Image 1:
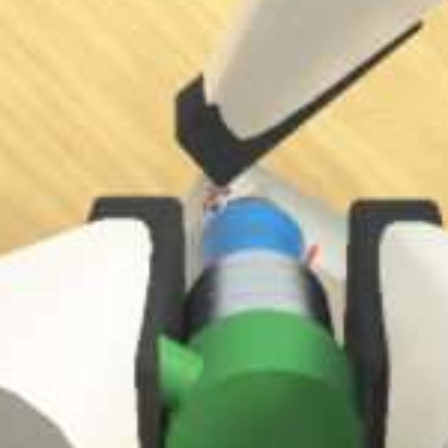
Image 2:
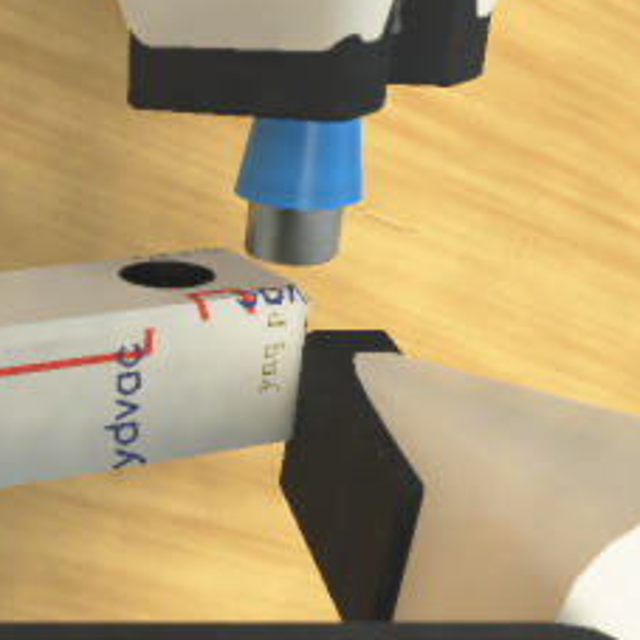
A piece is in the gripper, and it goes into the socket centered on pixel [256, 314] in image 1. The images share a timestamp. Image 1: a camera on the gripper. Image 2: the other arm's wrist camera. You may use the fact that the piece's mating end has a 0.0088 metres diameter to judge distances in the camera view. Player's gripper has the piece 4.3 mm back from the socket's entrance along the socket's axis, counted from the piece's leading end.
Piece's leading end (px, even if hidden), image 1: (250, 231)
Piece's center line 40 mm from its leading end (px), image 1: (264, 423)
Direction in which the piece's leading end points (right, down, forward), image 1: [-0.06, -0.46, 0.88]
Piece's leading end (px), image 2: (290, 252)
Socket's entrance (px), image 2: (166, 274)
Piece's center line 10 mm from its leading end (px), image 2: (302, 148)
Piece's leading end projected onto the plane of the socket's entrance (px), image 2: (286, 294)
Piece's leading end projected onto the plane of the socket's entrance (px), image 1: (250, 215)

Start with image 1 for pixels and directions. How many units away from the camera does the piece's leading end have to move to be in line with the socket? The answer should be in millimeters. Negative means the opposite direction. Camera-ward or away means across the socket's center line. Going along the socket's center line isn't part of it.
12.9

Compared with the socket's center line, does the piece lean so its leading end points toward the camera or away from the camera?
Away

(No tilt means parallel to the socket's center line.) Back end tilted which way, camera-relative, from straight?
Toward the camera.

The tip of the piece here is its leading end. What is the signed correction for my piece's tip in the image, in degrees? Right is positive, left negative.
2°

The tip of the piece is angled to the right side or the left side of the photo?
It is angled to the left side.
